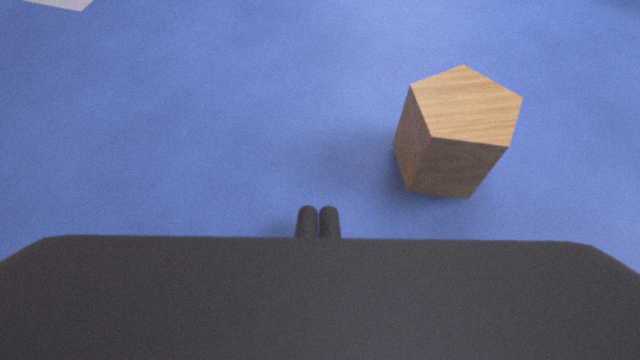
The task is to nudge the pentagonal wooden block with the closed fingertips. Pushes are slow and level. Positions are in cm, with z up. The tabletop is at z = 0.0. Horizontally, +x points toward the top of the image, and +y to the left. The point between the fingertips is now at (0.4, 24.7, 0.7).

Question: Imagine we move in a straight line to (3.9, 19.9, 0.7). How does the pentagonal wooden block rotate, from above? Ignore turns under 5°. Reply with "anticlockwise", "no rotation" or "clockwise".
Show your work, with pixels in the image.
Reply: The push goes from (318, 216) to (421, 148).
In the image, it goes mostly right.
The center of mass is at (450, 136). Projected to the push's height, it's at (441, 152).
The push's line passes above the center of mass.
Pushing right, above the center of mass, turns it clockwise.
Answer: clockwise
